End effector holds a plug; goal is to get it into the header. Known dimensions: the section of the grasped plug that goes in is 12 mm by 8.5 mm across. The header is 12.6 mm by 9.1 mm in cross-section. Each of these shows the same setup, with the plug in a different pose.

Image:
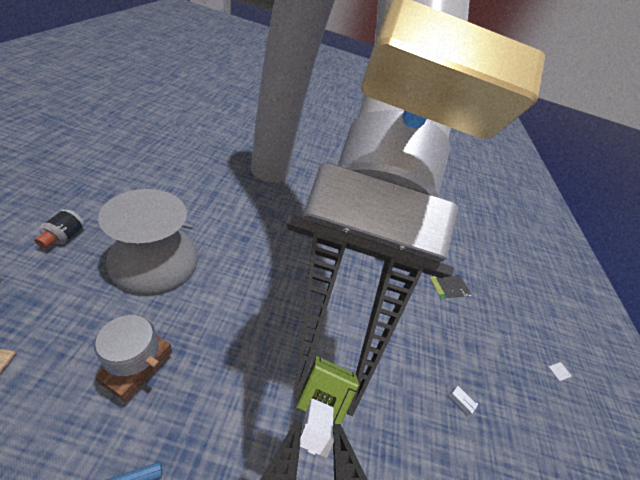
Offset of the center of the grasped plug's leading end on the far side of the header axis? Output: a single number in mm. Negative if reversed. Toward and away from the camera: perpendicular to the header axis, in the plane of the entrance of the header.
-2.8

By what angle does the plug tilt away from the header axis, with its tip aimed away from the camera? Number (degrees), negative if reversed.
-3

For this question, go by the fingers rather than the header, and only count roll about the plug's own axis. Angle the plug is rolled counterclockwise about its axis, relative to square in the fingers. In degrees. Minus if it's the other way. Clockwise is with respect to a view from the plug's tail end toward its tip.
-20

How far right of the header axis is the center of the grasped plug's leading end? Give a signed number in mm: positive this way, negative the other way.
-1.8

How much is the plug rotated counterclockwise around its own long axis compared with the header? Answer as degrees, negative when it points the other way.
+2

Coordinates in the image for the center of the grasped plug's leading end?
[319, 410]

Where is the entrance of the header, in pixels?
[323, 400]

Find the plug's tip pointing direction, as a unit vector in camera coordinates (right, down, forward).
[0.06, -0.05, 1.00]

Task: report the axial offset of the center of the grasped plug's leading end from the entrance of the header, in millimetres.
15.6 mm

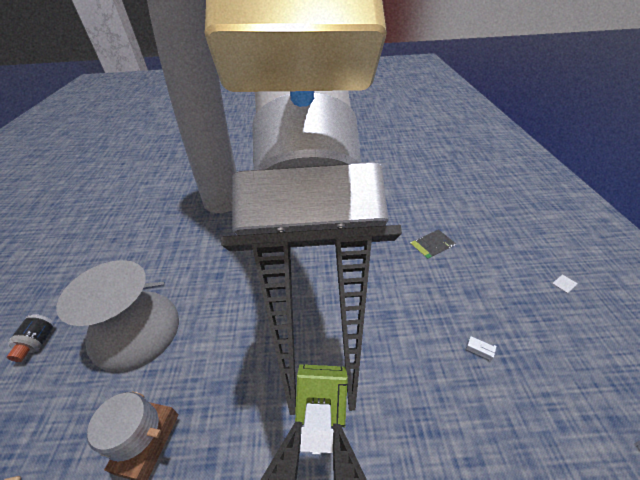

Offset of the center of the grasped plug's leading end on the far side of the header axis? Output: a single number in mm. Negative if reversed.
0.0

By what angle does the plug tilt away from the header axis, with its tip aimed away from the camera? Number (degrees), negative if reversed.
0

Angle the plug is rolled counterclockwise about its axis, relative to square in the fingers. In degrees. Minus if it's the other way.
0

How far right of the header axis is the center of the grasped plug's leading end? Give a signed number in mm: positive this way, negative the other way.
0.0

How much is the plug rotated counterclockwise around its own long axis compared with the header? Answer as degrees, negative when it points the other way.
0

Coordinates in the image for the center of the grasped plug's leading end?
[318, 412]

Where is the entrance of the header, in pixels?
[318, 406]

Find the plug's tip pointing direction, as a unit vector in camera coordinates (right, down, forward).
[0.02, 0.02, 1.00]

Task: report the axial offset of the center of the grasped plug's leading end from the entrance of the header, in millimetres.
5.7 mm

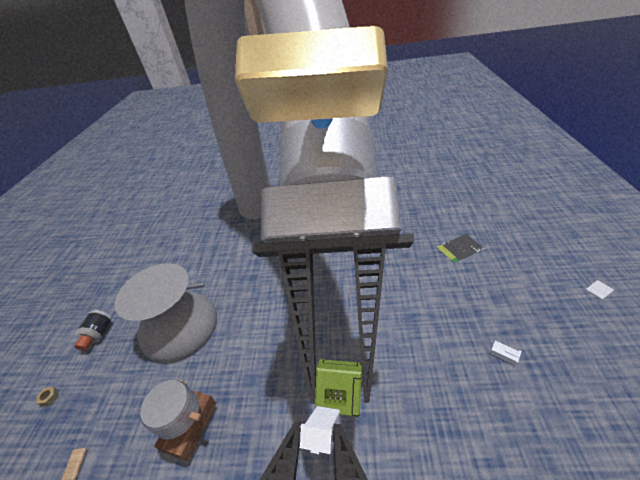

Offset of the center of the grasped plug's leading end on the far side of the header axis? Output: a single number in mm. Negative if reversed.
-2.1

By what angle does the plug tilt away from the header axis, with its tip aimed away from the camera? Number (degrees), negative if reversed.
+4

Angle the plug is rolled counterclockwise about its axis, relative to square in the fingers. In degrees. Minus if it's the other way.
-1

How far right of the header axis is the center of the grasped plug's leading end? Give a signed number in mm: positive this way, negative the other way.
-2.2

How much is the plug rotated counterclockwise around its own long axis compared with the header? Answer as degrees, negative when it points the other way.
0

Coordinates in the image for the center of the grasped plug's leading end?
[327, 416]

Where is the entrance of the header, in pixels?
[335, 397]

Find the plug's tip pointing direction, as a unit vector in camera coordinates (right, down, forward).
[0.24, 0.12, 0.96]

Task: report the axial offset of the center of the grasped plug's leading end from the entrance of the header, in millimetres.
26.6 mm

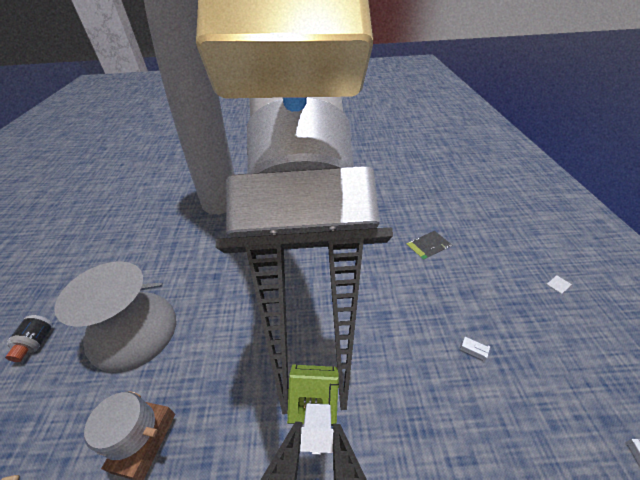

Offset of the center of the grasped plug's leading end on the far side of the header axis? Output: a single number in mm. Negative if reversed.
-1.6

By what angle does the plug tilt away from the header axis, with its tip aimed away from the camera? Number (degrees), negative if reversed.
0

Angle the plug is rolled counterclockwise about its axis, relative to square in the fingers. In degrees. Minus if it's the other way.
0

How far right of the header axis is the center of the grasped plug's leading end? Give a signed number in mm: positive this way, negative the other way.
+4.3

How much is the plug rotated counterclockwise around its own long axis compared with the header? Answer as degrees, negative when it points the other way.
0

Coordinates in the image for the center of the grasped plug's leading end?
[318, 412]

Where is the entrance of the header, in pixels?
[310, 406]

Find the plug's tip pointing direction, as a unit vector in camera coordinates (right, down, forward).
[0.02, 0.02, 1.00]

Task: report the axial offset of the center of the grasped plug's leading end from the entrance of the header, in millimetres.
8.9 mm

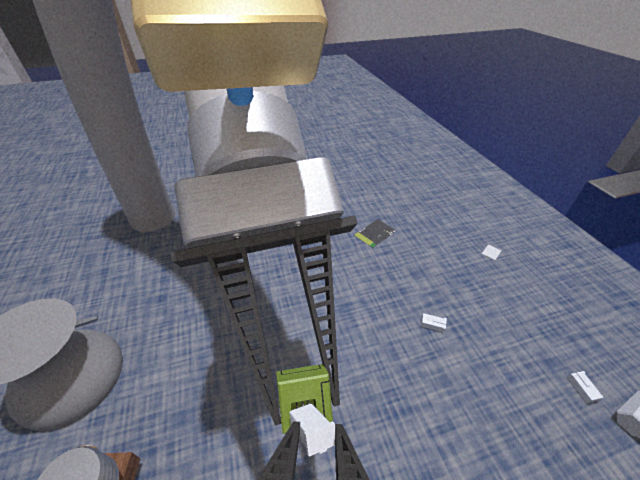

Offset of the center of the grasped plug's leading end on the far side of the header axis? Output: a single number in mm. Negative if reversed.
+1.0

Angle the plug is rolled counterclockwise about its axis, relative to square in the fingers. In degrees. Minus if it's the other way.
+11

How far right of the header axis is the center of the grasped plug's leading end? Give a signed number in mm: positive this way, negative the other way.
-1.7

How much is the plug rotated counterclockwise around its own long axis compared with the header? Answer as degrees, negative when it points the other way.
+2

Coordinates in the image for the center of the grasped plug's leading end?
[301, 415]

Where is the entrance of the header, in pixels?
[303, 409]

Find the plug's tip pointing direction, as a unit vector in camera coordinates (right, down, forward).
[-0.41, 0.06, 0.91]

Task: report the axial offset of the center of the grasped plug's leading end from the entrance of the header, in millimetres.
2.6 mm

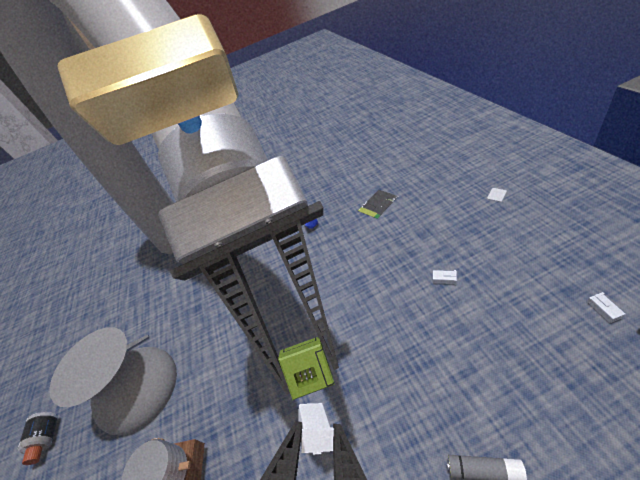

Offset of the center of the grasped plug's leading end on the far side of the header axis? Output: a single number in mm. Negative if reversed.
+5.5

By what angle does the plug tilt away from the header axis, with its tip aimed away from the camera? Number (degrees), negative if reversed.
-1

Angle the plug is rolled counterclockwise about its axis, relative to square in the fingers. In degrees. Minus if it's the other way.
+1

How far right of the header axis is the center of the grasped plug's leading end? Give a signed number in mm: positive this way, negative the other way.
+1.8

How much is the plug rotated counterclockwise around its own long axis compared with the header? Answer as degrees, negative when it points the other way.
-21

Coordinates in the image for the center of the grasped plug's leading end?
[310, 411]

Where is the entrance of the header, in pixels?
[305, 377]

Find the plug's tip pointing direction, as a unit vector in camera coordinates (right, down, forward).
[-0.16, -0.01, 0.99]

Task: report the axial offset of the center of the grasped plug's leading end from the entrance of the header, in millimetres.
28.0 mm

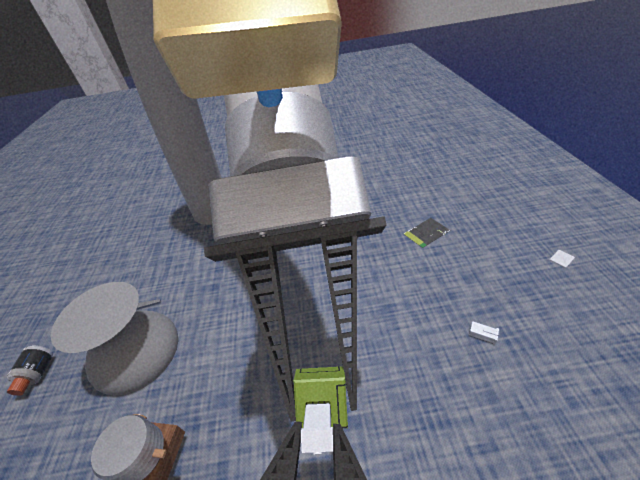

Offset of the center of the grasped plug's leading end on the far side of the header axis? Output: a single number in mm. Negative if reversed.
+0.1

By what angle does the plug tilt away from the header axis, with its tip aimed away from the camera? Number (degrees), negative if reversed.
0

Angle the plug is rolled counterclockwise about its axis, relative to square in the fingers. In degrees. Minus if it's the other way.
+6

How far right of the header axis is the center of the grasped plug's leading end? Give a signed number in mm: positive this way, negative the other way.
0.0

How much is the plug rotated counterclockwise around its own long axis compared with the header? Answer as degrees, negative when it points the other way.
0

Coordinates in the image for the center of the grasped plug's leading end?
[318, 412]

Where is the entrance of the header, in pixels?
[318, 410]

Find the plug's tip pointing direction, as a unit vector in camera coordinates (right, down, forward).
[0.02, 0.02, 1.00]

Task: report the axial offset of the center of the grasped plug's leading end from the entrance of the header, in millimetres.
1.8 mm

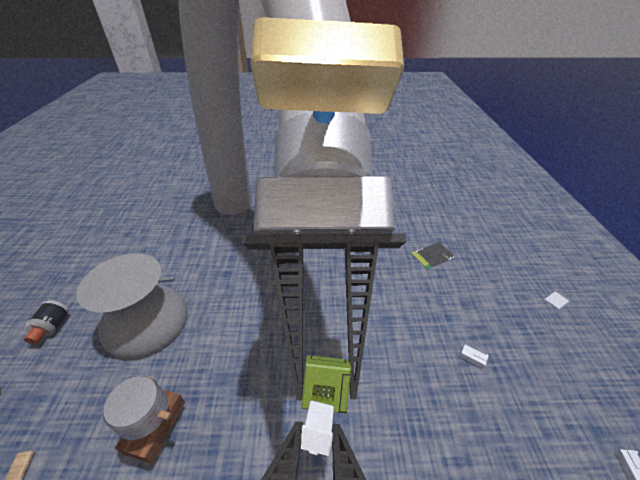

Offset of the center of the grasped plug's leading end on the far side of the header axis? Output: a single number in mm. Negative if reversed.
-1.2

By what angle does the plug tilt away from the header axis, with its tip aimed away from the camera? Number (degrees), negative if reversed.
-4

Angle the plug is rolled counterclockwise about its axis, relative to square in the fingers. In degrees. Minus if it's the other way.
-9

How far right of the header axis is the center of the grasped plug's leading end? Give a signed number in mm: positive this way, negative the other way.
-1.4

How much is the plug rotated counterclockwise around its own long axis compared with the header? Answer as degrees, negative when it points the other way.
-6

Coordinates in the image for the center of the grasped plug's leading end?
[320, 411]

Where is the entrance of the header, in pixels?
[323, 393]

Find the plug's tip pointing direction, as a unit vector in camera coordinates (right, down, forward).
[0.09, -0.02, 1.00]

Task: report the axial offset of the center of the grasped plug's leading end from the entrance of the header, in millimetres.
23.3 mm
